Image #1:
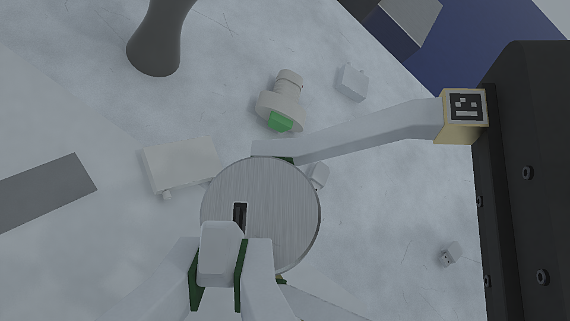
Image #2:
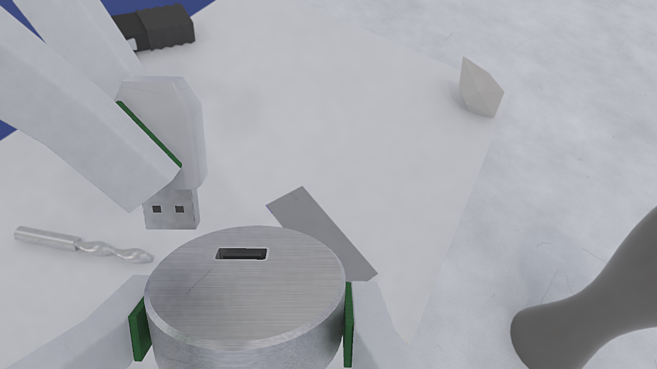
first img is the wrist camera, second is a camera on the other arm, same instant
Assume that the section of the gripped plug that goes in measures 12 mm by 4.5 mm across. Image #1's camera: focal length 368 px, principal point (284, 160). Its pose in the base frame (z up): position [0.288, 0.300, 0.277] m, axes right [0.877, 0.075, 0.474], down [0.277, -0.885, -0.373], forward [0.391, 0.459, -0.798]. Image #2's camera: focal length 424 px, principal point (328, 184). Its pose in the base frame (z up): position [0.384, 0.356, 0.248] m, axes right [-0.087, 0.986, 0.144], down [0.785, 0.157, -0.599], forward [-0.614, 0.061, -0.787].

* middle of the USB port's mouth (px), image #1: (239, 218)
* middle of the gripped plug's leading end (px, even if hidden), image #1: (232, 261)
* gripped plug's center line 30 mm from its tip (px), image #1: (217, 252)
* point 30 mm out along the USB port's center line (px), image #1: (227, 200)
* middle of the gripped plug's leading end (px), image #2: (173, 225)
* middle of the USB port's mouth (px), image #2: (241, 253)
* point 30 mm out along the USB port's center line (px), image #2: (234, 142)
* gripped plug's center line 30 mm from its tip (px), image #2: (157, 105)
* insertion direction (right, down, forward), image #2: [-0.03, 0.91, 0.41]
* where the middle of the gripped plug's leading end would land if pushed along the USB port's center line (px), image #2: (177, 252)
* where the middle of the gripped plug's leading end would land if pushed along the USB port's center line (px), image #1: (235, 262)
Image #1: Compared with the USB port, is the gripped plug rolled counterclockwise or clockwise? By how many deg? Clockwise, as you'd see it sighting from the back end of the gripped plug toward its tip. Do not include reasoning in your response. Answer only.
0°
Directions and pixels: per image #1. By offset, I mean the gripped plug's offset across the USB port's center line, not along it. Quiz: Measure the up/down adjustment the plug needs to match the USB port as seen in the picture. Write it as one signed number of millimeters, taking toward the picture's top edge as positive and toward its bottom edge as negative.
+16.1 mm
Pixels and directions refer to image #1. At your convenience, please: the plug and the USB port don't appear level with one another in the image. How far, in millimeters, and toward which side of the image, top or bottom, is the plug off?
Toward the bottom, 16.1 mm
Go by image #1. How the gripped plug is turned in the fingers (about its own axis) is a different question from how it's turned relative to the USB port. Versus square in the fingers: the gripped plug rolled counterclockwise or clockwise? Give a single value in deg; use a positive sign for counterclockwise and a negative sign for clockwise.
0
